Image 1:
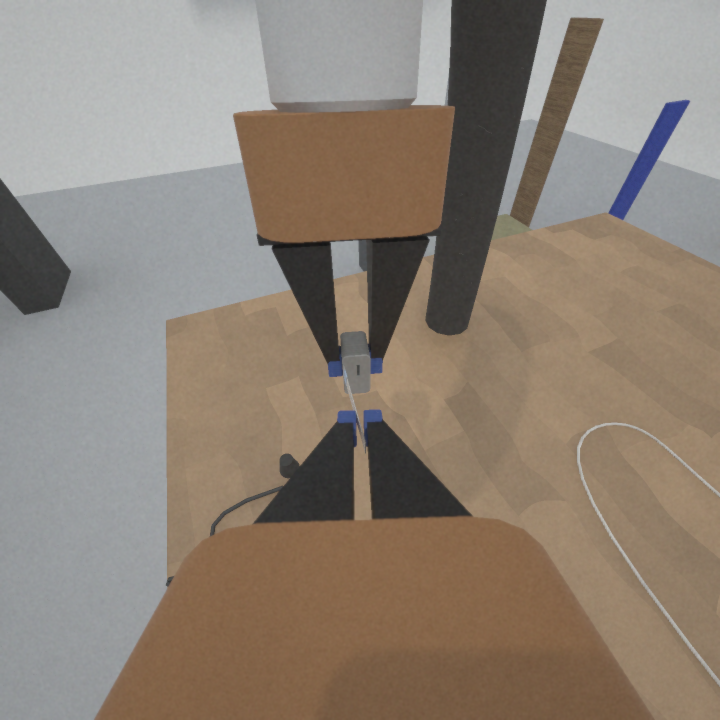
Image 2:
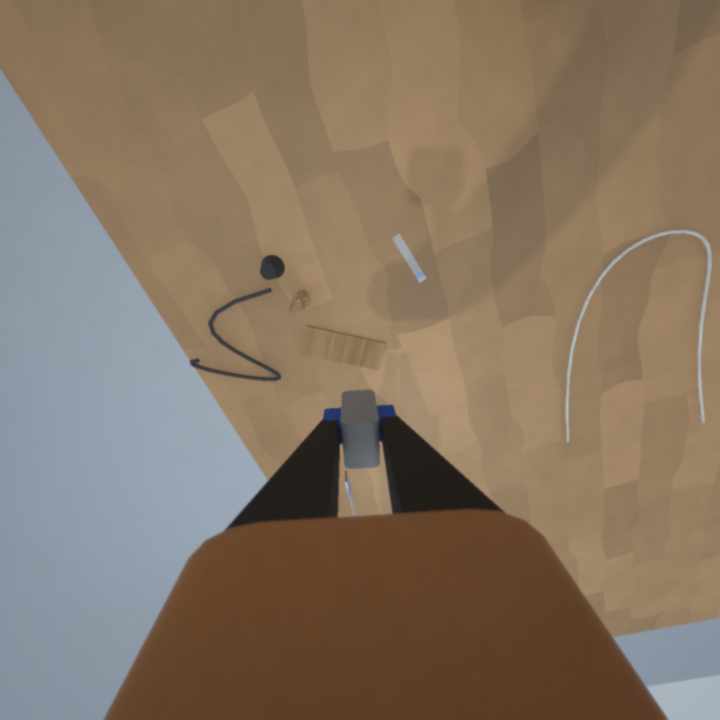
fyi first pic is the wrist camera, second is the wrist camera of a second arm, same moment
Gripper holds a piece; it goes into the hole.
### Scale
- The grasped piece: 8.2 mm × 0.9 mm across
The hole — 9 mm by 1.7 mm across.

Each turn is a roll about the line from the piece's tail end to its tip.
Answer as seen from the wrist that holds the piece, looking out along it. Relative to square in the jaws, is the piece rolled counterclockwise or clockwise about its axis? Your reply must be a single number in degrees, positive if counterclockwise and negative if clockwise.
0
